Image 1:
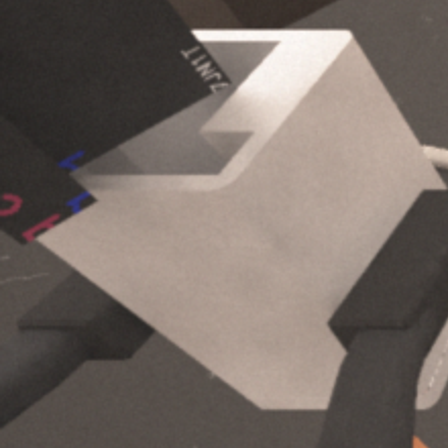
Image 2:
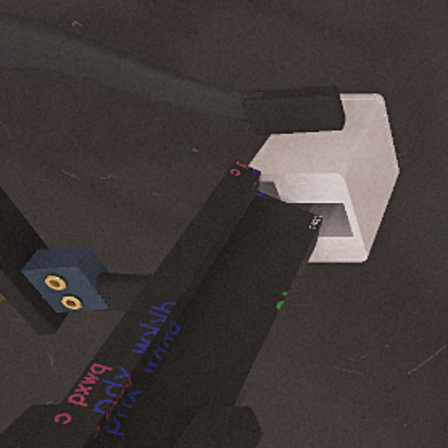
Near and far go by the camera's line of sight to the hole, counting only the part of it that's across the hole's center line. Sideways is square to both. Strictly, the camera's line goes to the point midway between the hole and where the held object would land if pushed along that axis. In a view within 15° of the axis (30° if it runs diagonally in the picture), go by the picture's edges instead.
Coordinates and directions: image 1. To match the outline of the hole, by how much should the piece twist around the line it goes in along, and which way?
Anticlockwise, 29°.

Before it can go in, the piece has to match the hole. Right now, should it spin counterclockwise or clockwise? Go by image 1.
counterclockwise

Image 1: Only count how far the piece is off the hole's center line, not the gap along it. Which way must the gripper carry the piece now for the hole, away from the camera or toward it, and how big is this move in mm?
Away from the camera, 1.3 mm.

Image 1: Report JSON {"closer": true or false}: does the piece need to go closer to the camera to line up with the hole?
{"closer": false}

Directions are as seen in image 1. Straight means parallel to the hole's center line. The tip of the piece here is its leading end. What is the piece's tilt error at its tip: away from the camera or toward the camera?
The tip is off by 2° away from the camera.

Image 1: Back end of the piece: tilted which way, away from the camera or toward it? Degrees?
Toward the camera, 2°

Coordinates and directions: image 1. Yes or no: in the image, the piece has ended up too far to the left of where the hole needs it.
Yes

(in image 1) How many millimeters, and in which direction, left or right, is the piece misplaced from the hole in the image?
7.0 mm, left

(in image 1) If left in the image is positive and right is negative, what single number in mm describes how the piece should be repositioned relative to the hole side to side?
-7.0 mm
